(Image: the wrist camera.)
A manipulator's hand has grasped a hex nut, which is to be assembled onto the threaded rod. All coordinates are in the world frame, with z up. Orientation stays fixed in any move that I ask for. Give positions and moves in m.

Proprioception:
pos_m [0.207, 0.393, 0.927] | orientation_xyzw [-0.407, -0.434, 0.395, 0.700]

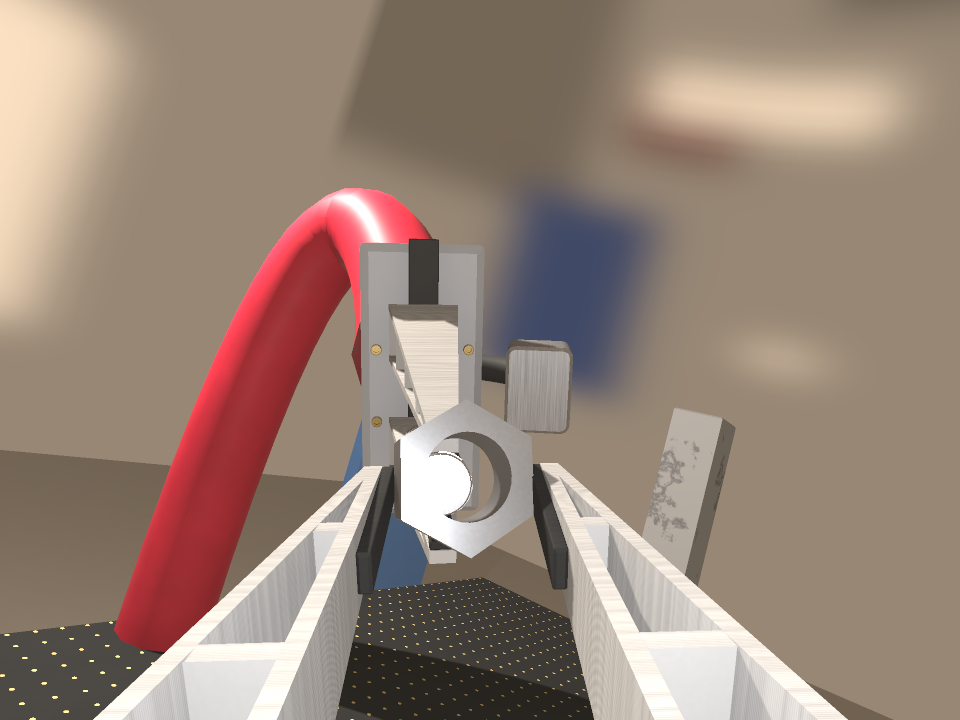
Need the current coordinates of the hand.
[0.207, 0.393, 0.927]
